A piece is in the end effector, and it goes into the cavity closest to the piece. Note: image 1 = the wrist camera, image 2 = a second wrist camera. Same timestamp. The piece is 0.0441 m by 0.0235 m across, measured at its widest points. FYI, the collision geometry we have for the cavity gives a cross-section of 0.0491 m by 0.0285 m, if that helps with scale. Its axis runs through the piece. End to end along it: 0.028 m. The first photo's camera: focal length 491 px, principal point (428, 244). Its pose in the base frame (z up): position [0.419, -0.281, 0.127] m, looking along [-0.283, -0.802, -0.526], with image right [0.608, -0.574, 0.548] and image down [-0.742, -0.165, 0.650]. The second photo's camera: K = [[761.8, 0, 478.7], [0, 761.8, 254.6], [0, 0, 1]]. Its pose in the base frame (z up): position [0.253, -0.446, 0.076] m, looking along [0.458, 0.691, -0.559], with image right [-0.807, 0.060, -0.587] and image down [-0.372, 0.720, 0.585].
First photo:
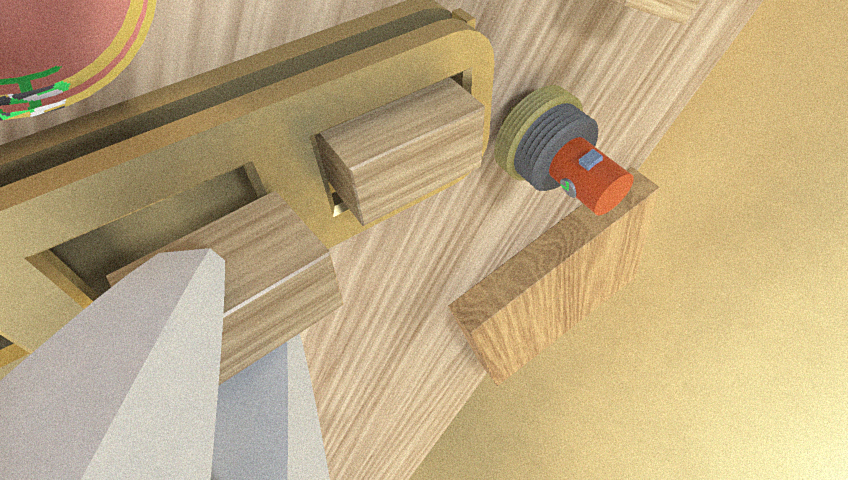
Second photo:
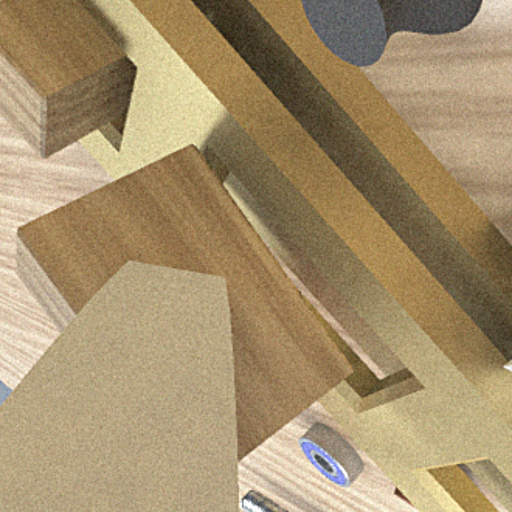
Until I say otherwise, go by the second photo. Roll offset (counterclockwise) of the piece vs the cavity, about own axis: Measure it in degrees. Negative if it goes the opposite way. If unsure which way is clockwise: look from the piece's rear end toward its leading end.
-3
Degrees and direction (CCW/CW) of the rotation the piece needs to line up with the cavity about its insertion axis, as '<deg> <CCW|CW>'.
3 CCW
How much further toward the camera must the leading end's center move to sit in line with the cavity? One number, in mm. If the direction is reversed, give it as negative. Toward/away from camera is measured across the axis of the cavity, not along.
-4.6
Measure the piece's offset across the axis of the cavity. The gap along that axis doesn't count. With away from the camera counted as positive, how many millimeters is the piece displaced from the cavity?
-4.6 mm
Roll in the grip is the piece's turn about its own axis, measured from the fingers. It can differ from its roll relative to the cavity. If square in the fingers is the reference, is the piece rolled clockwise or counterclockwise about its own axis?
clockwise
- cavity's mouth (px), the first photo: (176, 247)
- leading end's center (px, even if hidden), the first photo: (212, 257)
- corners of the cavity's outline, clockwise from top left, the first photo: (39, 259), (247, 169), (279, 238), (110, 320)
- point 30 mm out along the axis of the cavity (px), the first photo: (213, 332)
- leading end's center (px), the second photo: (257, 275)
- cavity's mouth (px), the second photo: (291, 295)
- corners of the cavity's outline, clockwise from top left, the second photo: (213, 159), (412, 381), (354, 405), (184, 219)
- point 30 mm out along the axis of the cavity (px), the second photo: (154, 410)
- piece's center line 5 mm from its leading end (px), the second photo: (232, 290)
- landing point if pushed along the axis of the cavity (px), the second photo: (274, 261)
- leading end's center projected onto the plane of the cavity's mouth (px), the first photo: (207, 247)
